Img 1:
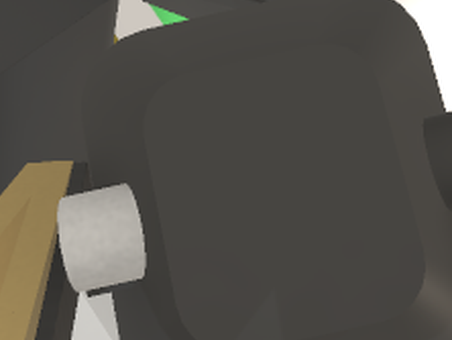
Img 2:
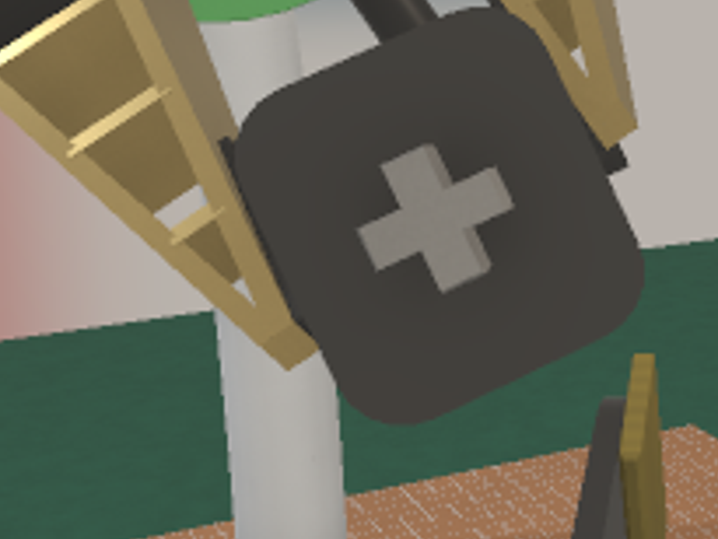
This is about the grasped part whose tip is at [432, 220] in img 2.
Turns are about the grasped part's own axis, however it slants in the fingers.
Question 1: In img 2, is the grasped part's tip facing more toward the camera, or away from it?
Toward
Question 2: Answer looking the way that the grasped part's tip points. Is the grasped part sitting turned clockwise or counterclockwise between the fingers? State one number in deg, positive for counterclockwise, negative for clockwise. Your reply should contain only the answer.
10
